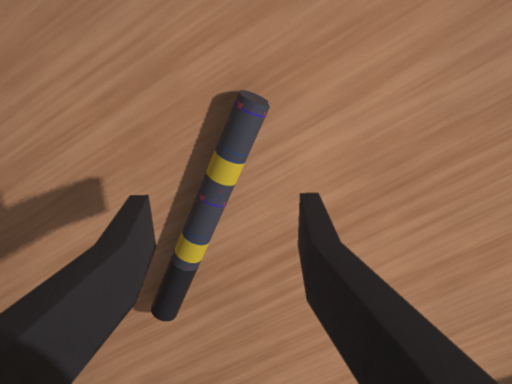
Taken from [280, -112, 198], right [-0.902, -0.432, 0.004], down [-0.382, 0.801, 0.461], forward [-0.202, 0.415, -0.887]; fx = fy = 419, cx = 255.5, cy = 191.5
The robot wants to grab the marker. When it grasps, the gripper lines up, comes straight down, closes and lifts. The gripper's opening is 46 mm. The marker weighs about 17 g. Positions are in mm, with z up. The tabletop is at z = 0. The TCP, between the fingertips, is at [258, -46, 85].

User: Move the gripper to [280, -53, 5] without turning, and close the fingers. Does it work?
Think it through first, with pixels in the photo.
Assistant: Open fingertips: [150, 104] and [248, 103]
Their height above the table: 5 mm
Way in: a finger hits the marker at [248, 118].
Answer: No

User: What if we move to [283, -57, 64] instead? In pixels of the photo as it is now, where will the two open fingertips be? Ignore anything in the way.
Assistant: [108, 138] and [244, 137]
